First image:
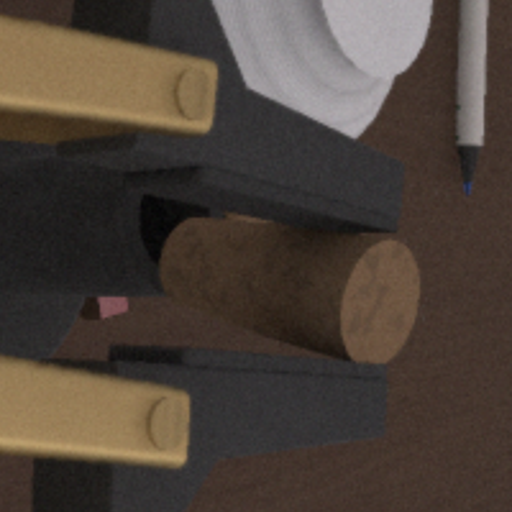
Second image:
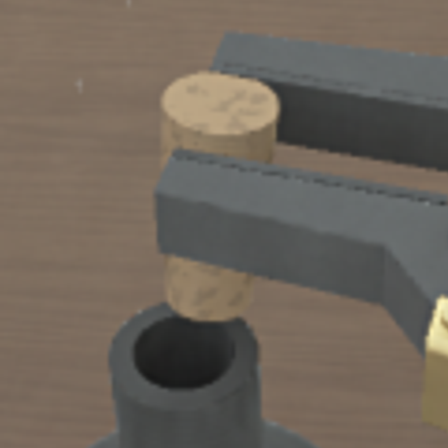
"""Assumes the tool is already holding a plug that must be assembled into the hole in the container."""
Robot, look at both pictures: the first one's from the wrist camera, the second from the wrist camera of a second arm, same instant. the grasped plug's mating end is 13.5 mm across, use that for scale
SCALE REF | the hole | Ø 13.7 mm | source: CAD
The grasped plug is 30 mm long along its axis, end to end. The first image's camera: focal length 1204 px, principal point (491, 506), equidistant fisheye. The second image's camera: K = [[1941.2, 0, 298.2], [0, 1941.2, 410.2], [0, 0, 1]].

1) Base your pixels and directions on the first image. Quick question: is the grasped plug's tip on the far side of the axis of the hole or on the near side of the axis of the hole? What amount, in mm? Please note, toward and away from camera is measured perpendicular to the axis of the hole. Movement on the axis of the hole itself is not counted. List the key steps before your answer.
The first image: tip at (192, 261), hole at (175, 219)
The second image: tip at (209, 295), hole at (183, 352)
Let g be the gap along the axis, d the offset away from the first image's camera, and s the offset downward in the first image
s ≈ 5.5 mm
In the first image it looks 2.0 mm out along the axis: 0.74 g + 0.67 d - 0.02 s = 2.0
In the second image it looks 3.9 mm across the axis (right is positive): -0.98 d + 0.2 s = 3.9
Solving: g = 5.4 mm, d = -2.9 mm
Final answer: 2.9 mm to the near side
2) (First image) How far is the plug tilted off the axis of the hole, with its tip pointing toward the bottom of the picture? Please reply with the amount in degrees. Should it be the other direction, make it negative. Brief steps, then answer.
Tip at (192, 261)
20 mm back along its center line: (315, 288)
If it were straight, that would be at (324, 260)
The difference has a component of 27.7 px toward the bottom of the picture
At about 8.74 px/mm, that's 27.7 / 8.74 = 3.2 mm
Its tail end leans asin(3.2 / 20) = 9° that way, so its tip points toward the top of the picture
Final answer: -9
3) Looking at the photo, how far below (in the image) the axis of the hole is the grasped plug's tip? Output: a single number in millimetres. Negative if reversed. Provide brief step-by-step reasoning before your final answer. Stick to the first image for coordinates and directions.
Tip at (192, 261), hole at (175, 219)
Gap along the axis ≈ 5.4 mm
Pushed straight in, it lands at (161, 262)
Its miss has a component of 42.9 px toward the bottom of the picture
Scale that way ≈ 7.83 px/mm
Offset = 42.9 / 7.83 = 5.5 mm
Final answer: 5.5
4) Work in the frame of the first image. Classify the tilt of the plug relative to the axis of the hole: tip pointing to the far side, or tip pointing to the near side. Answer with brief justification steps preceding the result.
If it were straight, the plug would be seen about 49° from end-on
It's seen about 46° from end-on
Its tail end leans 49 - 46 = 3° to the near side, so its tip points to the far side
Final answer: far side
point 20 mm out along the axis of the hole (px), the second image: (175, 242)
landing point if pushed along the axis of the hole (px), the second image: (211, 323)
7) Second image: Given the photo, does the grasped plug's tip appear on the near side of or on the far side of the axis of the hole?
far side
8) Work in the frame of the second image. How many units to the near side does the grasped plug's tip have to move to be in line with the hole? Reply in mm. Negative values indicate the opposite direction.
4.8
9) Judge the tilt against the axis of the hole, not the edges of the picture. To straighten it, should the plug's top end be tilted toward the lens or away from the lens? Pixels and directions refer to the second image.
Toward the lens, 8 degrees.
